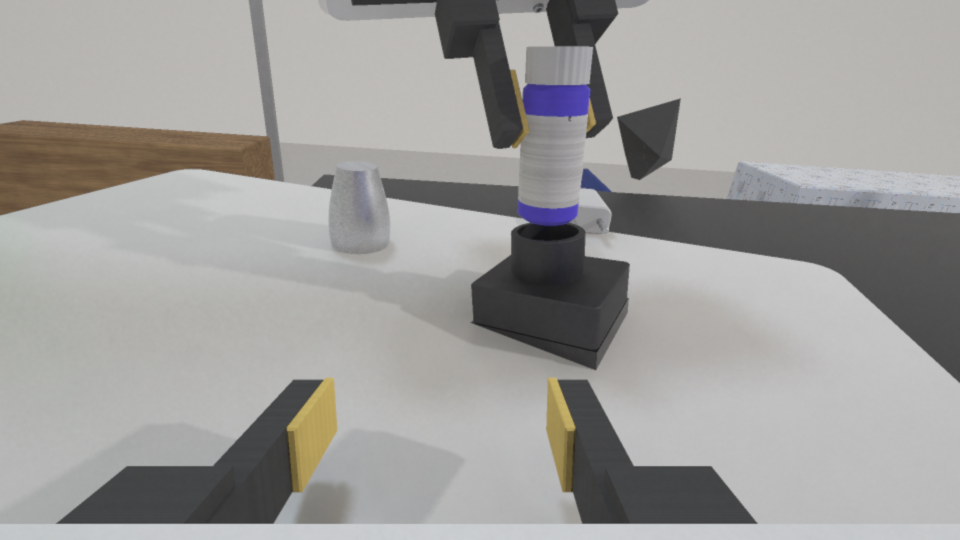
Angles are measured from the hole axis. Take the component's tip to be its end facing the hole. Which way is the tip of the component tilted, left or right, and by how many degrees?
Left, 4 degrees

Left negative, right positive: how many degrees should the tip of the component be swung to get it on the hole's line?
4°

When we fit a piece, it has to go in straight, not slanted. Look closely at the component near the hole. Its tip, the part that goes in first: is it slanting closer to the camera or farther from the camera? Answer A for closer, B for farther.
B

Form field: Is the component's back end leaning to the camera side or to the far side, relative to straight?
The back end leans 3° to the camera side.

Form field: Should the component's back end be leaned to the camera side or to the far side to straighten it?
The back end should be leaned 3° to the far side.
